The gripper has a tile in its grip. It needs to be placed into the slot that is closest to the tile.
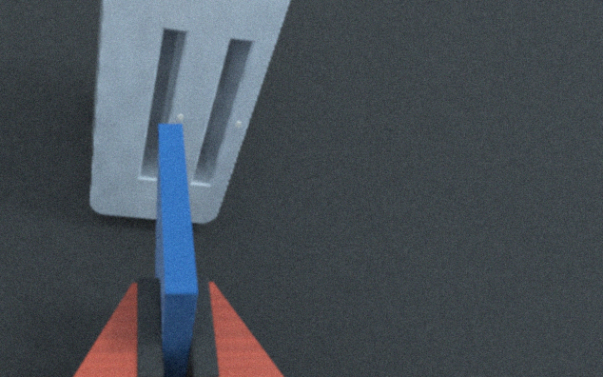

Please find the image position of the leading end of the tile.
[166, 205]
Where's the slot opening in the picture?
[160, 114]
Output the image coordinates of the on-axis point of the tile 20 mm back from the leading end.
[169, 262]
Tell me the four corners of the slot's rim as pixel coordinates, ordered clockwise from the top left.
[163, 30], [186, 33], [157, 179], [139, 177]
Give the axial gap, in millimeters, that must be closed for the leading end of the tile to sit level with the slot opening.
42.4 mm
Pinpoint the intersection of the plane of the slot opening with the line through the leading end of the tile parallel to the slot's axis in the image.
[161, 117]
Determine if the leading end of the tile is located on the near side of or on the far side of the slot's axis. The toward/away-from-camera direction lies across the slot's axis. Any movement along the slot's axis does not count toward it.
far side
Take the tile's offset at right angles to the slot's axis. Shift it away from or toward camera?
Toward
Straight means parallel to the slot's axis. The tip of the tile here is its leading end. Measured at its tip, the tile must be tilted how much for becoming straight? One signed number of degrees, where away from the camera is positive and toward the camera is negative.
+2°
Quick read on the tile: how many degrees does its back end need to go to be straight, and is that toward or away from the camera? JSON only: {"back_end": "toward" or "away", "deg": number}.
{"back_end": "toward", "deg": 2}
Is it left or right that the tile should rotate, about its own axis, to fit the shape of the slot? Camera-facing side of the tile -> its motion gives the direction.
right
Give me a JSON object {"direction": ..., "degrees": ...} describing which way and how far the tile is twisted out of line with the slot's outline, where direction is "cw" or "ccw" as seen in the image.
{"direction": "ccw", "degrees": 8}
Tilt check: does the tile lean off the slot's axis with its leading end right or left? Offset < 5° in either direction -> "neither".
neither
